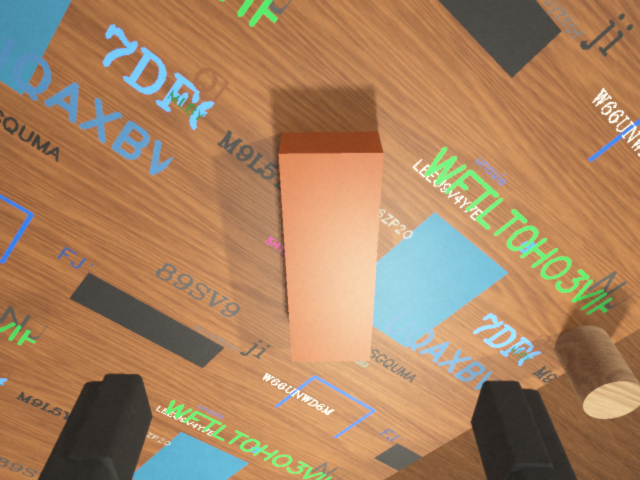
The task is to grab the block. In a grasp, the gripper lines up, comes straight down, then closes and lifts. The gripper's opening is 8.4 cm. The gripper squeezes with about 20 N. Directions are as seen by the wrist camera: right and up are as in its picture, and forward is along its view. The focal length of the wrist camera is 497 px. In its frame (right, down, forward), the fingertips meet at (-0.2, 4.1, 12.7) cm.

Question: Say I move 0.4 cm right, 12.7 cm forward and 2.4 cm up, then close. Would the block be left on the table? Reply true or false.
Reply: false

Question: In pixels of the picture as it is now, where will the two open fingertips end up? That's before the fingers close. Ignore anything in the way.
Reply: (242, 270) and (406, 273)

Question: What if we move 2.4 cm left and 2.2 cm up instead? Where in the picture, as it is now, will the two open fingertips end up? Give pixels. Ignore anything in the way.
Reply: (53, 309) and (381, 315)

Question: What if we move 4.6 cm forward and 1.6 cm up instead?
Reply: (193, 307) and (434, 312)
